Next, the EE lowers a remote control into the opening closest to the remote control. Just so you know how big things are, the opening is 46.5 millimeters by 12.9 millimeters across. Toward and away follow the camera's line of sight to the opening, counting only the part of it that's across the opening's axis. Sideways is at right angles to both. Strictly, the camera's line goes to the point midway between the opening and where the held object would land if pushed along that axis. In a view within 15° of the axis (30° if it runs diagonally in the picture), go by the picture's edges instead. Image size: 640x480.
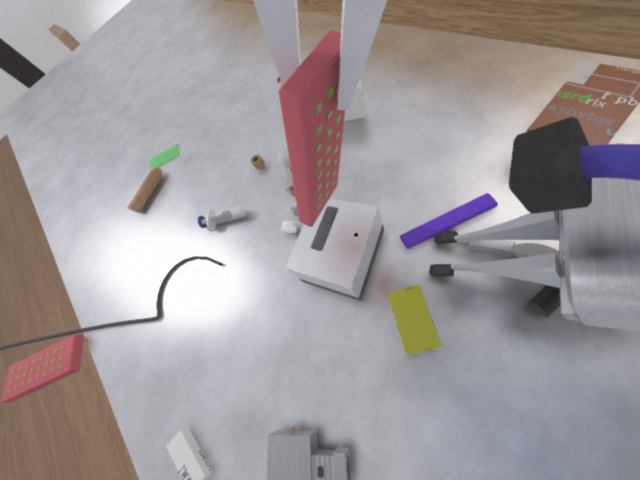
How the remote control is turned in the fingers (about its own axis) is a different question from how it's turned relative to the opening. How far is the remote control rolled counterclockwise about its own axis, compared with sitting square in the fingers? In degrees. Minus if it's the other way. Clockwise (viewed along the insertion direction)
-28
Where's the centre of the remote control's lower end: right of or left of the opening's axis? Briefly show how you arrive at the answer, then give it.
Tip at [318, 203], opening at [324, 227]
Gap along the axis ≈ 38.8 mm
Pushed straight in, it lands at [331, 224]
Its miss has a component of 7.3 px right
Scale that way ≈ 1.06 px/mm
Offset = 7.3 / 1.06 = 6.9 mm
Final answer: Right
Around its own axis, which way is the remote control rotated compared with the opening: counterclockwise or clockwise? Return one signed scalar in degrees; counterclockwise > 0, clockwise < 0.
-6
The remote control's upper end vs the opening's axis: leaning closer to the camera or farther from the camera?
Closer
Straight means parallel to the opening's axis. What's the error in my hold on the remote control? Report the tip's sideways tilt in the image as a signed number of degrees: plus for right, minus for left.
-15°
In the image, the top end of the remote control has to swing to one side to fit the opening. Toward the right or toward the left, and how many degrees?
Toward the left, 15°
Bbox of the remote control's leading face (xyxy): [300, 181, 335, 226]
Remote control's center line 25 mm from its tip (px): [318, 185]
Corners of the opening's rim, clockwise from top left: [327, 205], [339, 207], [322, 251], [309, 248]
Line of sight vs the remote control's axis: 31°
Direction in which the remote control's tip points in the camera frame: [0.00, 0.40, 0.92]
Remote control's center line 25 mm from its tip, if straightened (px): [308, 185]
